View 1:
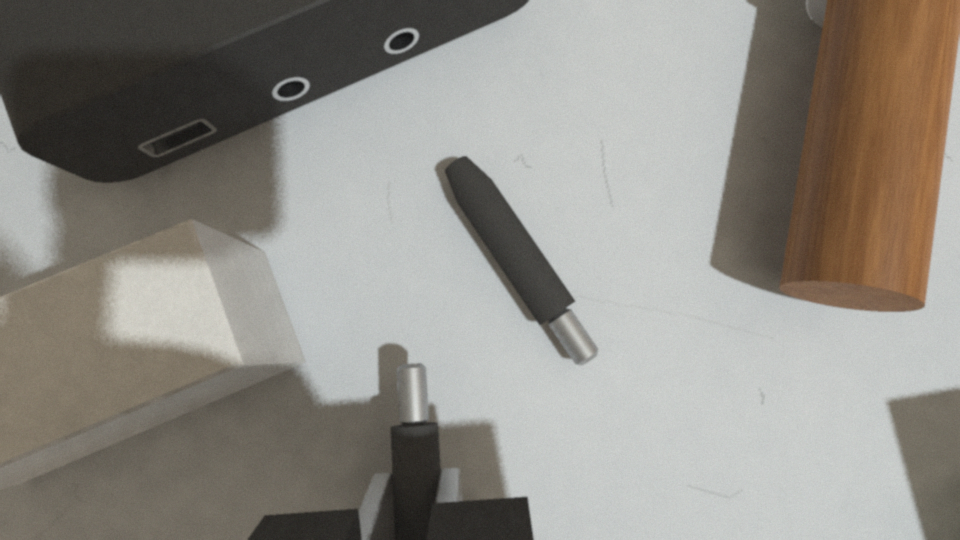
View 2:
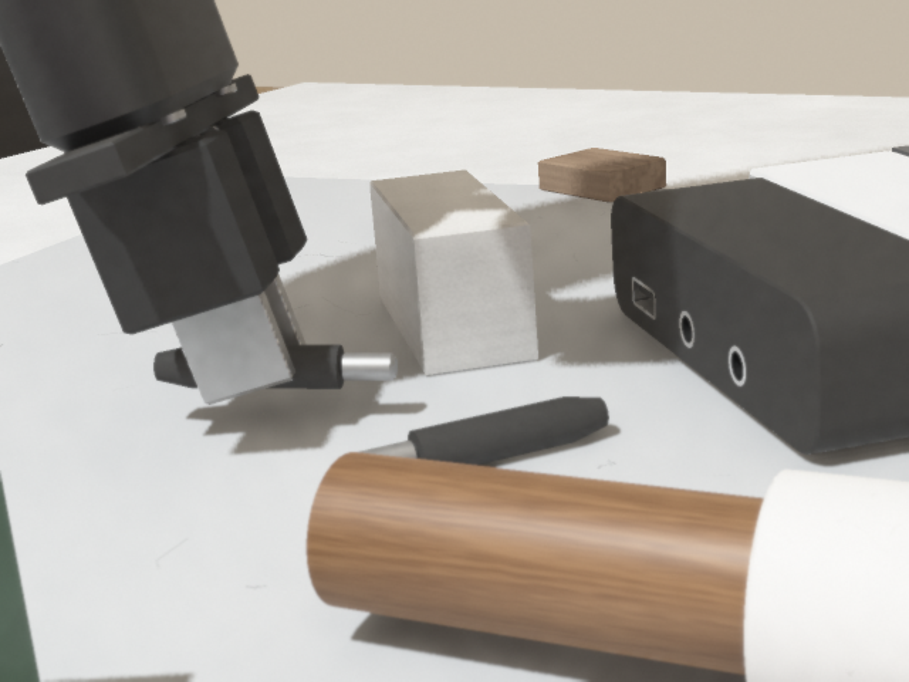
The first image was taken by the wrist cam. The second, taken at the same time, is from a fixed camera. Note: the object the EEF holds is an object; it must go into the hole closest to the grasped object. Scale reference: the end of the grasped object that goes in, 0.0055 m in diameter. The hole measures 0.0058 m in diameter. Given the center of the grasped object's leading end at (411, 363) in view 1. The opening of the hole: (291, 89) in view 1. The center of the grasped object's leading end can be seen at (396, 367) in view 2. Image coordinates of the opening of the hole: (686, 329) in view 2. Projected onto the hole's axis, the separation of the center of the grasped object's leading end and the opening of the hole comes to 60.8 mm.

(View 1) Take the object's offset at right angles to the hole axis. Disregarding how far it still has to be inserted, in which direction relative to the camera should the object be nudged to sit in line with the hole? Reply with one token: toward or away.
away

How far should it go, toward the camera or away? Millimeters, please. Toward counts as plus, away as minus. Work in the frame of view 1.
-1.4 mm

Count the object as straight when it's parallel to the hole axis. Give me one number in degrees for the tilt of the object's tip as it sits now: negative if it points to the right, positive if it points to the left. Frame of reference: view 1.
-20.7°

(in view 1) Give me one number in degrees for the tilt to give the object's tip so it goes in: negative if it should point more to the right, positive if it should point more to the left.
+20.7°
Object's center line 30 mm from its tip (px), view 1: (420, 536)
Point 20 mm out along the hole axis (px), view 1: (328, 174)
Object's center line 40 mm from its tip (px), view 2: (197, 366)
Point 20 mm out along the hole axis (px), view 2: (594, 343)
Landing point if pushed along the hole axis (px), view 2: (686, 322)
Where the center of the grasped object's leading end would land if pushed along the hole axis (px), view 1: (289, 85)

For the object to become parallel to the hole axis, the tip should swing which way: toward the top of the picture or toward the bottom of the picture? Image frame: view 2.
Up

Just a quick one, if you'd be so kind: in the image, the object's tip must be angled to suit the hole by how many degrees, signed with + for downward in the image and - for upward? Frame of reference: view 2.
-8.7°
